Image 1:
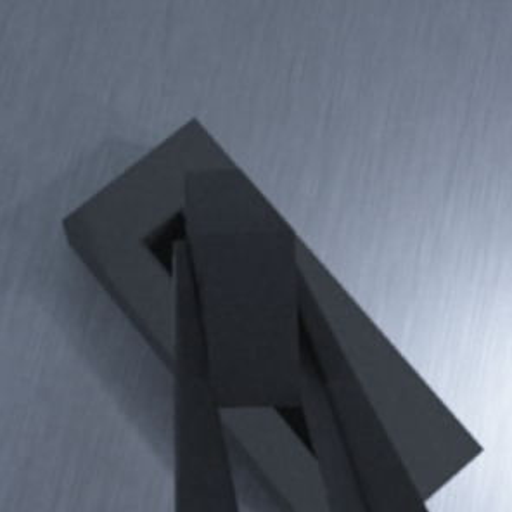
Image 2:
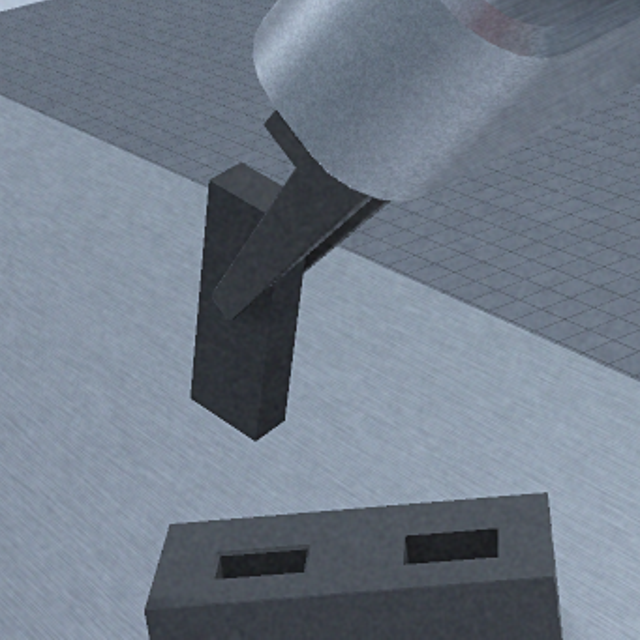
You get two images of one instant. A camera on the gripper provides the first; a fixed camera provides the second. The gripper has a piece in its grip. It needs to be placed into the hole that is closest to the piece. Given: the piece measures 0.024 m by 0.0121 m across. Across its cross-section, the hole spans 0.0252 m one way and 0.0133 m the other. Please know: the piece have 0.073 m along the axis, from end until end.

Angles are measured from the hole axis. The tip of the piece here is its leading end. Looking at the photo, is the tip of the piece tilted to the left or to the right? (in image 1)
To the right.
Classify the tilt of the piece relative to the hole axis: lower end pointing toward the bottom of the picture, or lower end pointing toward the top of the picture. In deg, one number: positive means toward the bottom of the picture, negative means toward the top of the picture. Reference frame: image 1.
-21
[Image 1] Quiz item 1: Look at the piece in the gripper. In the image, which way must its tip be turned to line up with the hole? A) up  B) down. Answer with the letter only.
B
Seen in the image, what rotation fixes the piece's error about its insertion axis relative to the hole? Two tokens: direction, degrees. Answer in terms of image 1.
anticlockwise 36
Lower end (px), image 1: (214, 225)
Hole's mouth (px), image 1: (191, 260)
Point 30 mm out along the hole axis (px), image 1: (201, 241)
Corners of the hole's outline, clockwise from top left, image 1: (141, 239), (179, 209), (241, 282), (202, 314)
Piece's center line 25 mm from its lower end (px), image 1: (223, 248)
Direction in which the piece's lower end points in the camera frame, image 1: [0.09, -0.11, 0.99]
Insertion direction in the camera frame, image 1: [0.05, 0.25, 0.97]
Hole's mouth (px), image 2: (260, 561)
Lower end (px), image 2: (237, 409)
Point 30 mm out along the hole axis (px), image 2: (245, 467)
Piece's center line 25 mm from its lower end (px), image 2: (244, 339)
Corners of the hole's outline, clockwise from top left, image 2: (219, 553), (307, 546), (303, 570), (213, 577)
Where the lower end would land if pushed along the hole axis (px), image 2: (262, 559)
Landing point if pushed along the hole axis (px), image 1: (195, 258)
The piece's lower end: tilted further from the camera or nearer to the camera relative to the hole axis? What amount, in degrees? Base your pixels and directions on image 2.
18 degrees further
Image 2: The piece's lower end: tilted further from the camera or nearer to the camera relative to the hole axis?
Further
